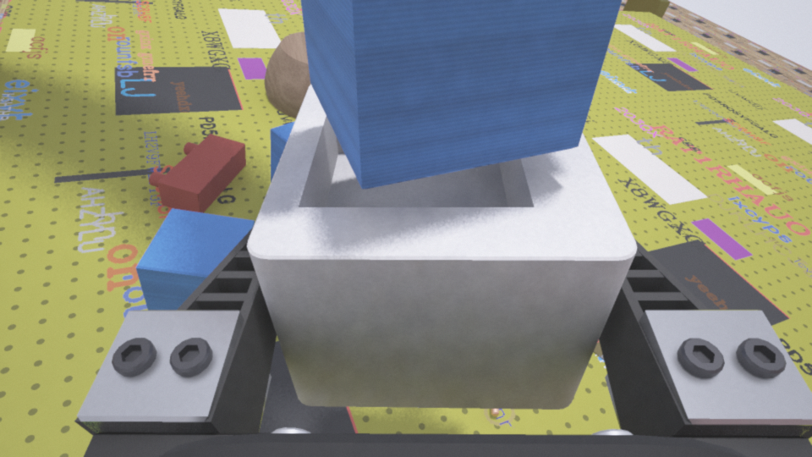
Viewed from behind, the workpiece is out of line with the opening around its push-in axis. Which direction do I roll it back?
Clockwise

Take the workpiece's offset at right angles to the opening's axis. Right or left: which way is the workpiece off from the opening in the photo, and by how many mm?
Right, 2.7 mm

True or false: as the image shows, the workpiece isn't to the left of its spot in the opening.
True

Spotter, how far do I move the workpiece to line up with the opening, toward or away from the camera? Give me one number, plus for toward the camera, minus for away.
-3.0 mm

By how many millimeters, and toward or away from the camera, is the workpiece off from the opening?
3.0 mm toward the camera.

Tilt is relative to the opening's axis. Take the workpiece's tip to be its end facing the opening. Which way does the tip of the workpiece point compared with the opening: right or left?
Left

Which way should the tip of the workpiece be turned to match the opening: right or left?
Right

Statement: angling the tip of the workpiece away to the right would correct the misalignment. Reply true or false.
true
